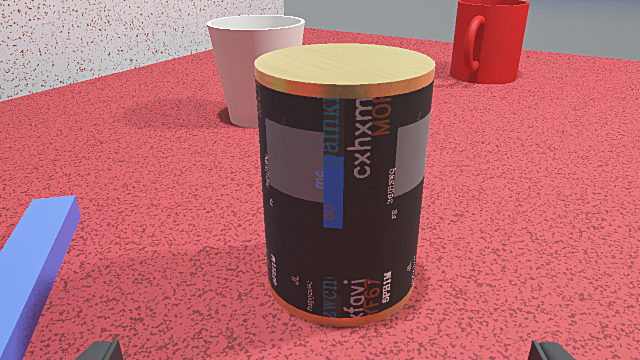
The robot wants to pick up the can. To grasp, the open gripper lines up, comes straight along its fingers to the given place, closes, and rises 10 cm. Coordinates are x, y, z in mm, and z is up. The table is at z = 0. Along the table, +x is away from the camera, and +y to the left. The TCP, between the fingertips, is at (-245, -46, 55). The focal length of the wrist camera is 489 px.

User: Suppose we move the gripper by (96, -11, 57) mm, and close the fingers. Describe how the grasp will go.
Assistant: It's held firmly, and lifts cleanly.

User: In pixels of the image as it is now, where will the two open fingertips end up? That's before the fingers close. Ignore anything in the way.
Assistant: (210, 61) and (488, 60)

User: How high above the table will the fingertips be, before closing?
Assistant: 112 mm
